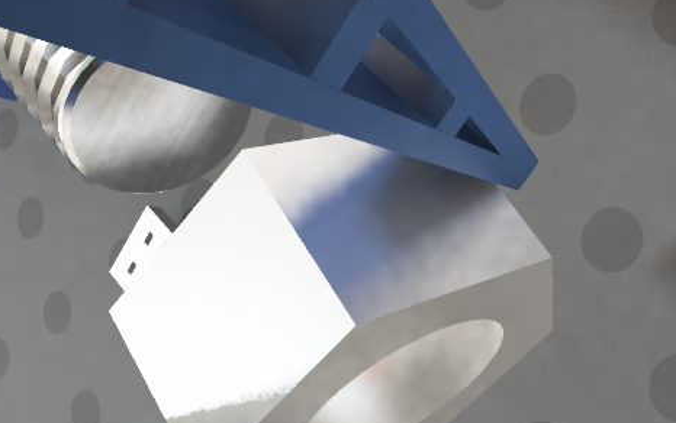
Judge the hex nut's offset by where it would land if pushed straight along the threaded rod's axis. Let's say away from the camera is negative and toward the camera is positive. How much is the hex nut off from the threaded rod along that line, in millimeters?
-4 mm
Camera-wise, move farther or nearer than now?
Nearer
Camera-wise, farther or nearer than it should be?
Farther
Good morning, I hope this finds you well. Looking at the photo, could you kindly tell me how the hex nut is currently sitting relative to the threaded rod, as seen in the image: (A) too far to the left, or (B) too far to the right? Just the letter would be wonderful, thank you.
B
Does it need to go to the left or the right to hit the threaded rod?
left
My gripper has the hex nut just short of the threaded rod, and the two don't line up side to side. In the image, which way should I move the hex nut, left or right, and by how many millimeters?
Left, 2 mm
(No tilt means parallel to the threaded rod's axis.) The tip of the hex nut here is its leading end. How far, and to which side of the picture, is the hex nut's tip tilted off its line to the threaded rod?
8° to the right
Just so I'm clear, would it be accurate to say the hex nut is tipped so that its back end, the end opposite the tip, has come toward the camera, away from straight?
No
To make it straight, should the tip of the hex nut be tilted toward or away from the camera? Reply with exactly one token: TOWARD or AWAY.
AWAY
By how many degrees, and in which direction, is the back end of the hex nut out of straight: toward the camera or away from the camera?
4°, away from the camera
